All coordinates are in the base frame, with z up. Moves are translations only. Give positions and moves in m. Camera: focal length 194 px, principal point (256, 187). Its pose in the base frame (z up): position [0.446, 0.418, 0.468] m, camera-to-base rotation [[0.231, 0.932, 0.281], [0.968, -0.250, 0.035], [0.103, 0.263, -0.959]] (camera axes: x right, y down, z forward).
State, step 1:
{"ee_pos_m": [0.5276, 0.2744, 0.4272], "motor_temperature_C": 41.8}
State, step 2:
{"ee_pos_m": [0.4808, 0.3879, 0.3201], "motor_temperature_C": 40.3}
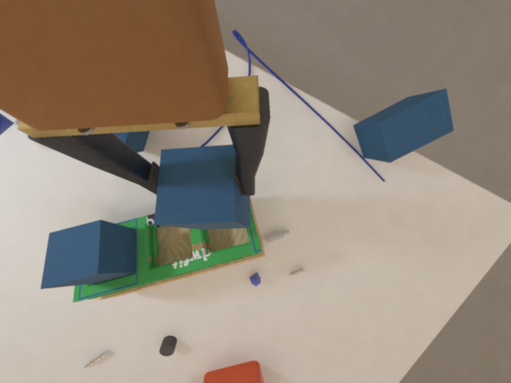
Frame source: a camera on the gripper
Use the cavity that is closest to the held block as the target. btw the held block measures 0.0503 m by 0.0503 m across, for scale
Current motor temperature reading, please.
40.3 C

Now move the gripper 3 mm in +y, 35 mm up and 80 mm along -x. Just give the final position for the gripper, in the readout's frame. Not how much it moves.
[0.4008, 0.3909, 0.3551]

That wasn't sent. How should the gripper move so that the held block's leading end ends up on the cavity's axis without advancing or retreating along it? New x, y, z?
[0.4907, 0.3741, 0.3280]
